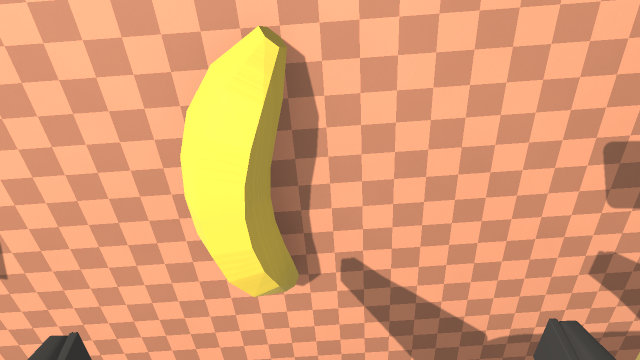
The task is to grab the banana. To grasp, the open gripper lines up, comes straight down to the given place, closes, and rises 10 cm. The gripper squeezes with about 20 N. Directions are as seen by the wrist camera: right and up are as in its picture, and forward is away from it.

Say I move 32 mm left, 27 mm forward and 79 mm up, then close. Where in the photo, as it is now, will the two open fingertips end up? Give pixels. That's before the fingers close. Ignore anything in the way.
[20, 25] and [378, 18]

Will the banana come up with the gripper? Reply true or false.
false

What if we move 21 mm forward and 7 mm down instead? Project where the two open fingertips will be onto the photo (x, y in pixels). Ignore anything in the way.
[128, 346] and [502, 335]

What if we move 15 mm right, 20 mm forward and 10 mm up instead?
[184, 284] and [558, 274]
